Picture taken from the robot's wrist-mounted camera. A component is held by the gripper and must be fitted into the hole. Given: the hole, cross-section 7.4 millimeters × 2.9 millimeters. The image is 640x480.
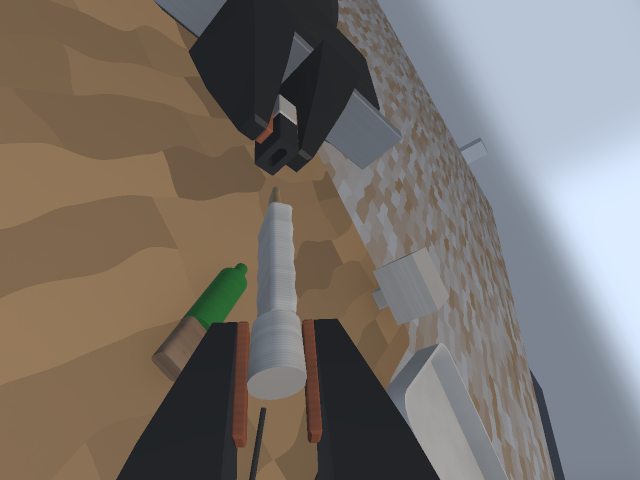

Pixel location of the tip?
(274, 193)

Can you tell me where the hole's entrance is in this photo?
(276, 157)

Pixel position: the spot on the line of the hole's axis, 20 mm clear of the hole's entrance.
(277, 207)

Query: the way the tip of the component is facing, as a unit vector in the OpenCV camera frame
[-0.08, -0.75, 0.66]

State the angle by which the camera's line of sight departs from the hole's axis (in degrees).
37 degrees

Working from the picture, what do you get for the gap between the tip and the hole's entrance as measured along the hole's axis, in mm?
10 mm

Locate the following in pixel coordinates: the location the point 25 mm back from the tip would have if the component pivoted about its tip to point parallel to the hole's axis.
(275, 265)

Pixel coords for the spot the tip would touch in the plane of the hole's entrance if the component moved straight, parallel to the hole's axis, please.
(273, 170)

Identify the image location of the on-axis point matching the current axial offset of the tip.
(277, 180)

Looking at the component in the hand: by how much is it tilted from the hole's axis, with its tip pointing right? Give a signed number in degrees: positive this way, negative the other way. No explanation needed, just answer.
0

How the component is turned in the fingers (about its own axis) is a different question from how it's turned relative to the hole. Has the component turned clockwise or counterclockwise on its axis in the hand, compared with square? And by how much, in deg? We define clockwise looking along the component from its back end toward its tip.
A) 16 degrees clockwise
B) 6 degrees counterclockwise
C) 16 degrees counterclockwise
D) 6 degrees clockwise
A

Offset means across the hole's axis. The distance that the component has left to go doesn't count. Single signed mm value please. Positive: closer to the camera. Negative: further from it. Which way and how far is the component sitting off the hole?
-5

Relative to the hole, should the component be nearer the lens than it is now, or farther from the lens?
Nearer

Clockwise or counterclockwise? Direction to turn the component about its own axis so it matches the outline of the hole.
clockwise

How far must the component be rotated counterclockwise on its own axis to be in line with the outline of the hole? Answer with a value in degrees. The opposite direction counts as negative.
-25

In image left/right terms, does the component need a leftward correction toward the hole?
No

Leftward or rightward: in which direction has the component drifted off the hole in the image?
Leftward

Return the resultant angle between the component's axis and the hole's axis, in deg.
0 degrees
